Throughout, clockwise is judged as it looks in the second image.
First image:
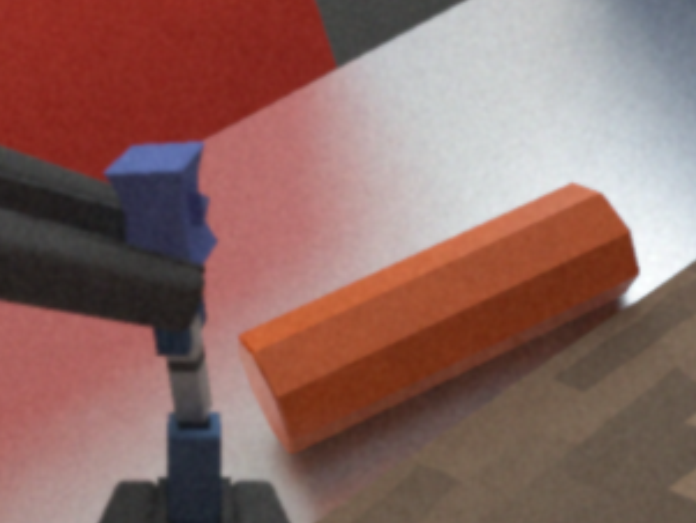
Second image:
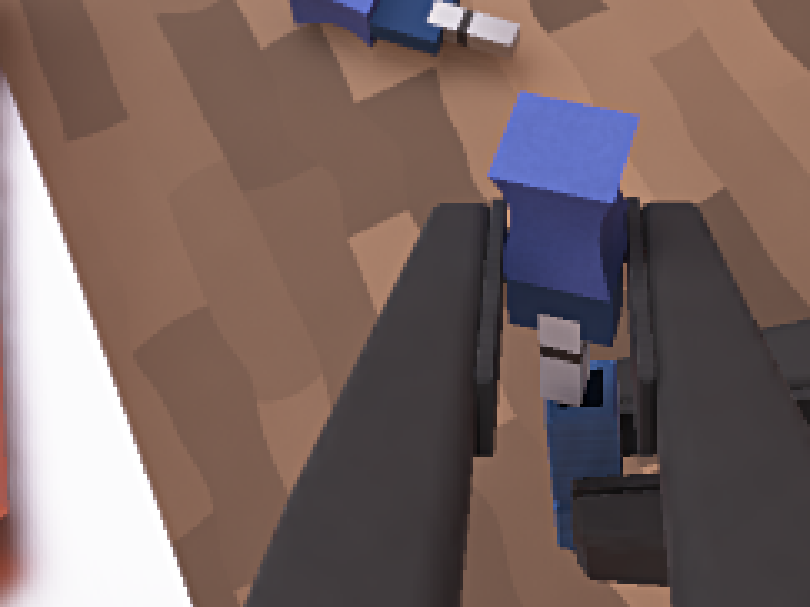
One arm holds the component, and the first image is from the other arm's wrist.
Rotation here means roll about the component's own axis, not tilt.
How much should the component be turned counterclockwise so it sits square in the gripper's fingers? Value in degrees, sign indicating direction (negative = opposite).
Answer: +15
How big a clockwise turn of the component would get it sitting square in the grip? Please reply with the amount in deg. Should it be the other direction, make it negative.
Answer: -15
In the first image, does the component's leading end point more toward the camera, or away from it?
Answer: away
